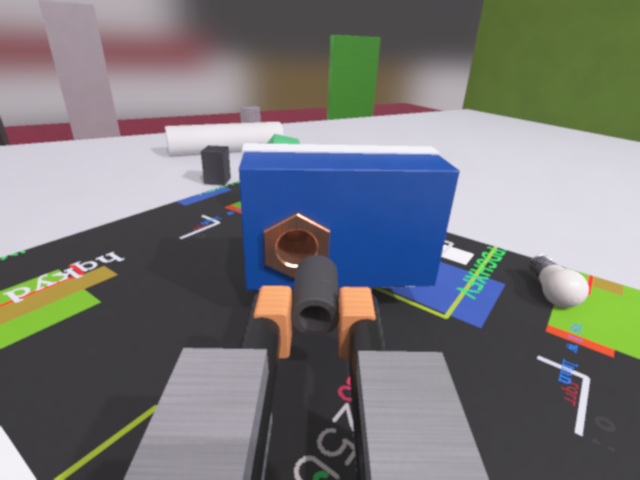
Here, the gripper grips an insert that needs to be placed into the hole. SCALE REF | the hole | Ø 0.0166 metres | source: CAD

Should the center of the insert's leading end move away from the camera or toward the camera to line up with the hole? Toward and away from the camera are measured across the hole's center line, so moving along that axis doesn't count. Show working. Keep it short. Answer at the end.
Tip at (316, 272), hole at (296, 248)
Gap along the axis ≈ 11.8 mm
Pushed straight in, it lands at (314, 257)
Its miss has a component of 11.0 px away from the camera
Scale that way ≈ 2.1 px/mm
Offset = 11.0 / 2.1 = 5.2 mm
Answer: Toward
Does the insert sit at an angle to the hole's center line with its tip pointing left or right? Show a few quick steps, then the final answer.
Tip at (316, 272)
20 mm back along its center line: (315, 304)
If it were straight, that would be at (321, 304)
The difference has a component of 6.0 px left
At about 2.92 px/mm, that's 6.0 / 2.92 = 2.1 mm
Its tail end leans asin(2.1 / 20) = 6° that way, so its tip points right
Answer: Right
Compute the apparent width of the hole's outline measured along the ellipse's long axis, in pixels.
41 px
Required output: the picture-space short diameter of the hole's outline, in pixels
35 px
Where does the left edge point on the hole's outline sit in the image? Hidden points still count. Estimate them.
(276, 250)
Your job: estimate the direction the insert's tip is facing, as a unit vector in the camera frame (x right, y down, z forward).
[0.01, -0.47, 0.88]
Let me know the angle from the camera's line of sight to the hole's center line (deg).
29°
